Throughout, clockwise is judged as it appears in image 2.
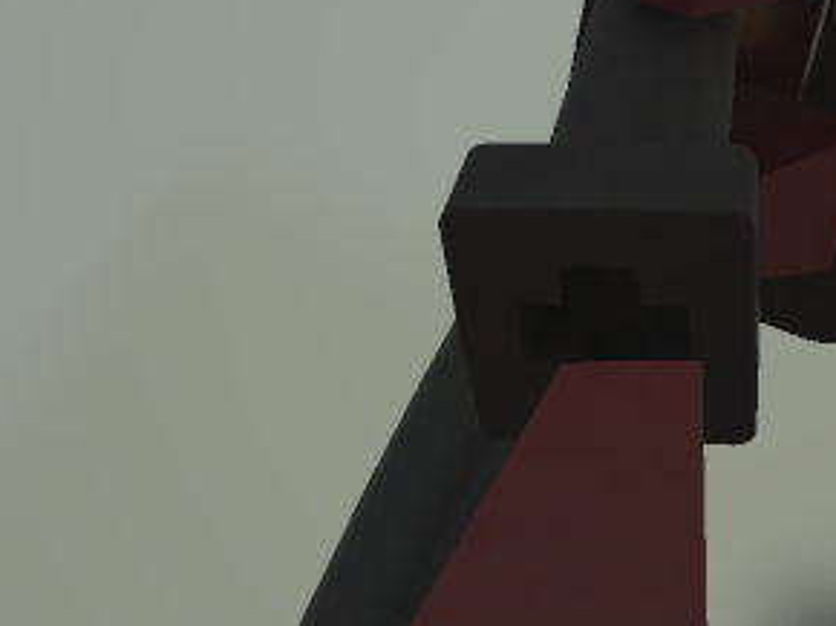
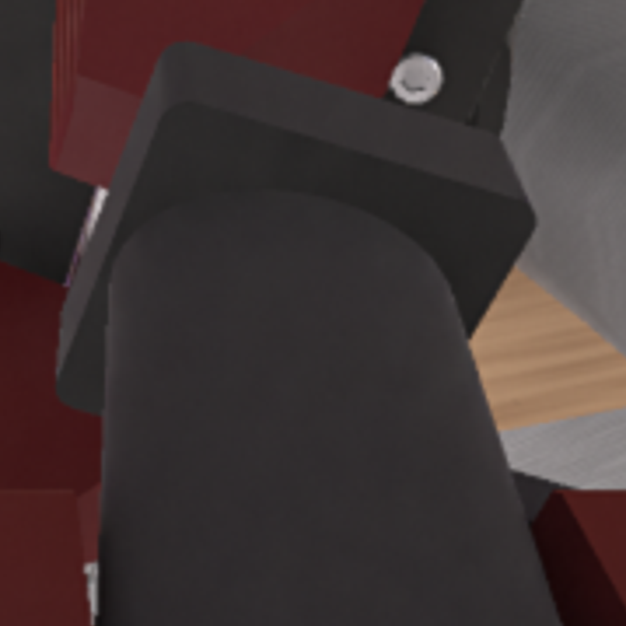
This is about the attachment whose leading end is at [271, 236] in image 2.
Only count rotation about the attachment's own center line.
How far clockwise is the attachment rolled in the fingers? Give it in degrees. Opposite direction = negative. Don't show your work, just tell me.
+15
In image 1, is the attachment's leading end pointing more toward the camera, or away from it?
toward
